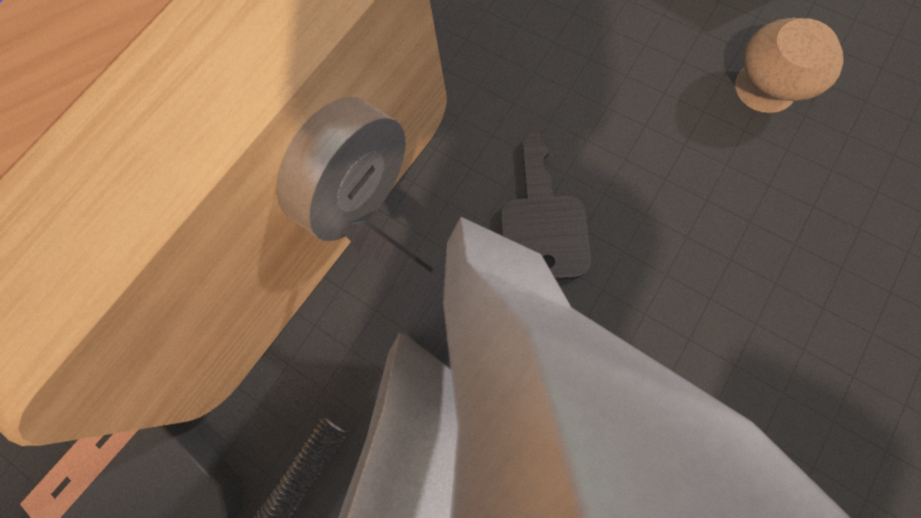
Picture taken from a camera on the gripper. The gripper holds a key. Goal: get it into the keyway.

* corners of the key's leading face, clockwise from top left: (346, 224), (352, 222), (347, 231), (342, 233)
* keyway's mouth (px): (361, 182)
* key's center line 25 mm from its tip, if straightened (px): (440, 293)
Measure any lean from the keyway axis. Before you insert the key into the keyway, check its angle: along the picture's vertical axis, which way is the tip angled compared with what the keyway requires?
Up
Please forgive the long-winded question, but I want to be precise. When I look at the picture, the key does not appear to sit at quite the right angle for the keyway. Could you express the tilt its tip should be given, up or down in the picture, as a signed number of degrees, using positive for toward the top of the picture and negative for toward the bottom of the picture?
-2°
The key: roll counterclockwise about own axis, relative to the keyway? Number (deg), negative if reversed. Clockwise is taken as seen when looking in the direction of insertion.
33
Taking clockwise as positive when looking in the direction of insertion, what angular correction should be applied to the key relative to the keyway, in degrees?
33°
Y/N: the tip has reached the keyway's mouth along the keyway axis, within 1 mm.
yes
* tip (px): (347, 228)
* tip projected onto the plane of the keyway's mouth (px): (346, 227)
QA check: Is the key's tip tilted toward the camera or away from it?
The tip is tilted 5° toward the camera.
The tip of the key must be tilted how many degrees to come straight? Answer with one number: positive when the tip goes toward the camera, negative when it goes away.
-5°
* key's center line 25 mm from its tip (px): (439, 297)
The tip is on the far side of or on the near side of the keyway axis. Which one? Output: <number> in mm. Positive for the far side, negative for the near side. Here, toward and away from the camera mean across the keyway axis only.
5.9
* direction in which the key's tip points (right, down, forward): [-0.80, -0.59, 0.11]
